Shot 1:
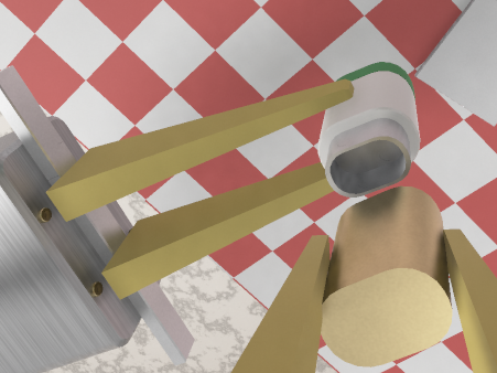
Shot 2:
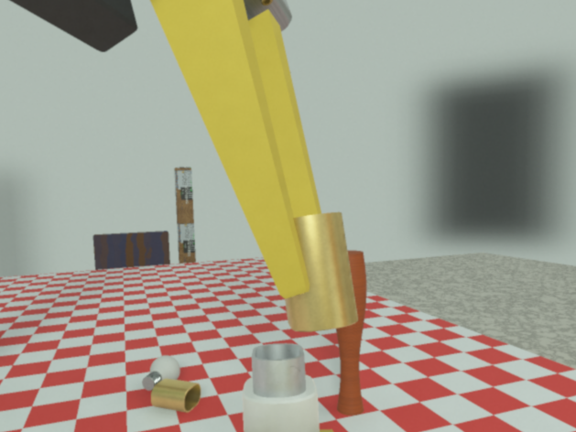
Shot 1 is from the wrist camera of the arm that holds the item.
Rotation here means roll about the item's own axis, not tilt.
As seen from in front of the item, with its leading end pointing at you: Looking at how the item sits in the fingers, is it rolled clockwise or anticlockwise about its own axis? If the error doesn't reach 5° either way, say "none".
Clockwise
